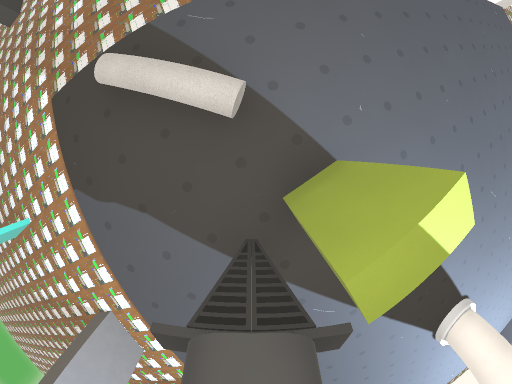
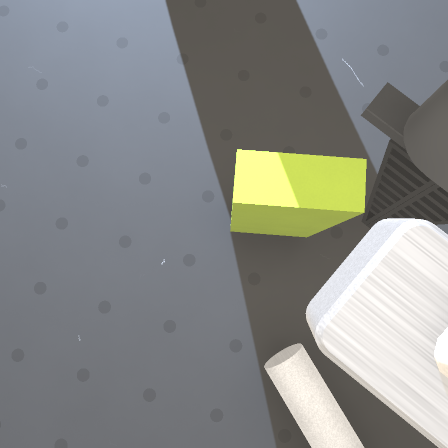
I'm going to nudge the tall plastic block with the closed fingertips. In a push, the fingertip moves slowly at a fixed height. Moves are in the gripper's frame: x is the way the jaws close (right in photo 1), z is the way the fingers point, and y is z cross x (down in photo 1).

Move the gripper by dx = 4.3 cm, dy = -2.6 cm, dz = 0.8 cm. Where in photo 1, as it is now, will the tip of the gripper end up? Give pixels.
(308, 212)

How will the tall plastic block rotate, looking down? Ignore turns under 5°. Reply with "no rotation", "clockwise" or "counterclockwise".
counterclockwise

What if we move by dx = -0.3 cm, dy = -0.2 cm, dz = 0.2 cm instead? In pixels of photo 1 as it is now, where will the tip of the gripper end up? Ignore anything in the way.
(247, 242)

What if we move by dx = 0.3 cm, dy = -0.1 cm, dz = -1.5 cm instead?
(255, 258)
